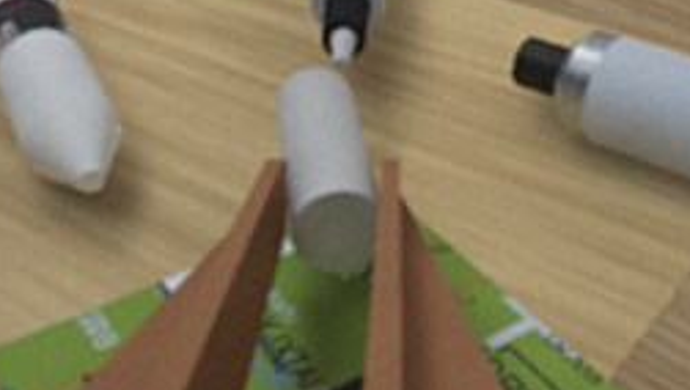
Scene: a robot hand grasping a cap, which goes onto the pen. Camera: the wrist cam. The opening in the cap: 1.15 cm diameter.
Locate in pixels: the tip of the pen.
[340, 65]
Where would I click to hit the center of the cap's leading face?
[314, 102]
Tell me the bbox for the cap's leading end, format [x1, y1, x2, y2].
[276, 67, 353, 136]
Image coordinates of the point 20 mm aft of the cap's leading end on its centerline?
[325, 158]
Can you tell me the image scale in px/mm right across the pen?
5.1
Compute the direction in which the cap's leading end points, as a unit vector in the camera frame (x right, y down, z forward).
[-0.16, -0.37, 0.91]
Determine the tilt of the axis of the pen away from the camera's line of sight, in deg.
29
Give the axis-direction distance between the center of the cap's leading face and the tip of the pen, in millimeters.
14.8
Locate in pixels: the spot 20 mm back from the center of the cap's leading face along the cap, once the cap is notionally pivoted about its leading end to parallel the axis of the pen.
[305, 164]
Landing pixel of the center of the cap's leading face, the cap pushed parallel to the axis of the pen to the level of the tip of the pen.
[320, 63]
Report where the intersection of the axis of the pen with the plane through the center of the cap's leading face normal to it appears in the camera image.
[336, 104]
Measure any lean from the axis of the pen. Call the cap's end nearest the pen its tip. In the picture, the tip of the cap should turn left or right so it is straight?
right
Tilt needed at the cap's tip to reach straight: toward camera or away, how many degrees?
Toward, 4°
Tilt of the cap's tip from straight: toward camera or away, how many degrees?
Away, 4°
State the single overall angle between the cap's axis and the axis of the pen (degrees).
10
